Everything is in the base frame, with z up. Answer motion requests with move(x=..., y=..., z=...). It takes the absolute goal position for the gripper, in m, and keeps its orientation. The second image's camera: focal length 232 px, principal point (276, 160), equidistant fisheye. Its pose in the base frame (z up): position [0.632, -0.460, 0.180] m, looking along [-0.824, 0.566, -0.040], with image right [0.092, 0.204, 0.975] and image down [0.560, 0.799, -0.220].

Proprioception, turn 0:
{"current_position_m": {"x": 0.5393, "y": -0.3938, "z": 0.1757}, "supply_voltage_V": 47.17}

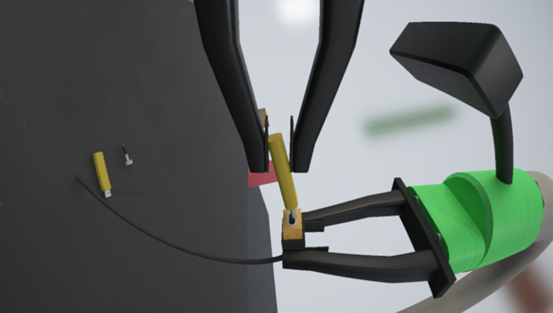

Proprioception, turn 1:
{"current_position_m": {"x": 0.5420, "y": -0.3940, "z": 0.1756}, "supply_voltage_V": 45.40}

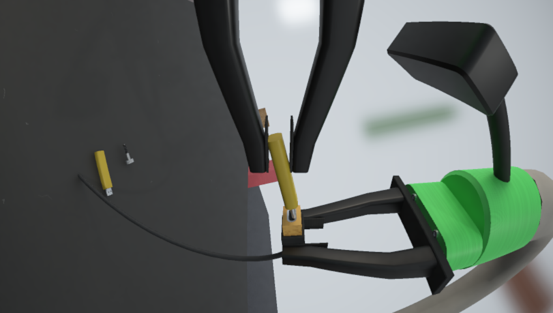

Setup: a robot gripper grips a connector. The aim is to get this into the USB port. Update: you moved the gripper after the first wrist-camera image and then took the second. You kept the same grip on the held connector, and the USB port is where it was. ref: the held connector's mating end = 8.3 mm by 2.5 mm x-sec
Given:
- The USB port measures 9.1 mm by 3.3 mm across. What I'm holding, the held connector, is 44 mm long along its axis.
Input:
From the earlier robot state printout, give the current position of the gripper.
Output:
{"x": 0.5420, "y": -0.3940, "z": 0.1756}

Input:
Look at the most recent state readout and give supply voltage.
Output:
45.40 V

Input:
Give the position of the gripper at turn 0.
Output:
{"x": 0.5393, "y": -0.3938, "z": 0.1757}

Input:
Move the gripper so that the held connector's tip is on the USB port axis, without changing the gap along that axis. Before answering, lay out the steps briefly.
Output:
Now at {"x": 0.5420, "y": -0.3940, "z": 0.1756}
Move by {"x": -0.0002, "y": -0.0001, "z": -0.0014}
x: 0.5420 - 0.0002 = 0.5418
y: -0.3940 - 0.0001 = -0.3941
z: 0.1756 - 0.0014 = 0.1742
Final answer: move(x=0.5418, y=-0.3941, z=0.1742)
